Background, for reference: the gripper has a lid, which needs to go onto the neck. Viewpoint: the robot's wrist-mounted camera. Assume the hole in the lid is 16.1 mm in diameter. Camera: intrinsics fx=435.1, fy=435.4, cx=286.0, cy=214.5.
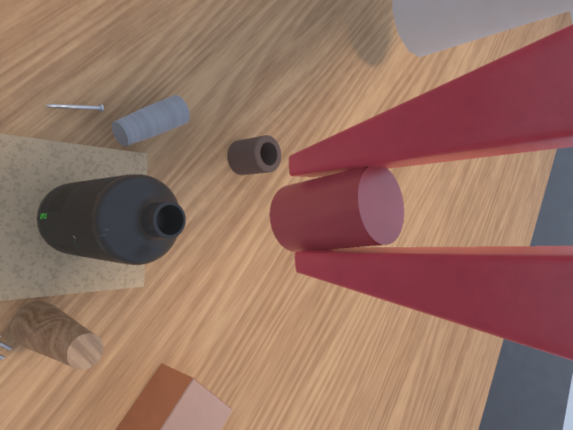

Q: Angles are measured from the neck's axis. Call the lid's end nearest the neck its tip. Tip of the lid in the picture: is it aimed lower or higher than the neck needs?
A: lower

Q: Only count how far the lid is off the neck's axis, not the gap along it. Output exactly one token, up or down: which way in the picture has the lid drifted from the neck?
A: up

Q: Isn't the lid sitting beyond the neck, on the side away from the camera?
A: Yes
